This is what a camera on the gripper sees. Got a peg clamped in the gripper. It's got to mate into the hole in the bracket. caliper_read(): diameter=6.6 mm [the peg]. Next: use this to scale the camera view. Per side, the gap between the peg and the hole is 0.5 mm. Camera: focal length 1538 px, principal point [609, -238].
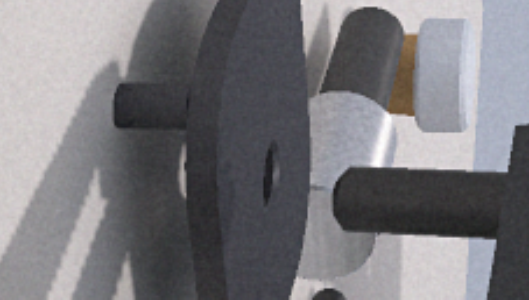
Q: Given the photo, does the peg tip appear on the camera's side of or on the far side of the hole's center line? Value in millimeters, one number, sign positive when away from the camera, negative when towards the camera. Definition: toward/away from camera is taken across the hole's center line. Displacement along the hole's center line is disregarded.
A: -37

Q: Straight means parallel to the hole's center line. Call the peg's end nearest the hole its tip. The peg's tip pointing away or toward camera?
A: away

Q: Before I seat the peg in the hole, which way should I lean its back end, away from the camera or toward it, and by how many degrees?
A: Away from the camera, by 13 degrees.

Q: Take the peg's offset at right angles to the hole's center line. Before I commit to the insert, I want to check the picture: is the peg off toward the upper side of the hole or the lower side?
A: It's off toward the lower side in the picture.

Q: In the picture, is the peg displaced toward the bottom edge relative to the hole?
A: Yes
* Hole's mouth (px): [271, 176]
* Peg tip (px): [340, 198]
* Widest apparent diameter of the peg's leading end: 44 px
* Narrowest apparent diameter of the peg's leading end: 17 px
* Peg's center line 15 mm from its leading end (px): [478, 204]
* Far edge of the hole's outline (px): [277, 176]
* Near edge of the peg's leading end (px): [331, 198]
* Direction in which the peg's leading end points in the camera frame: [-0.97, 0.03, 0.24]
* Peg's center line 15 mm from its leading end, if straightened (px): [485, 200]
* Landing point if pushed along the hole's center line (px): [194, 195]
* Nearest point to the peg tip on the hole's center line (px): [390, 178]
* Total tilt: 13°
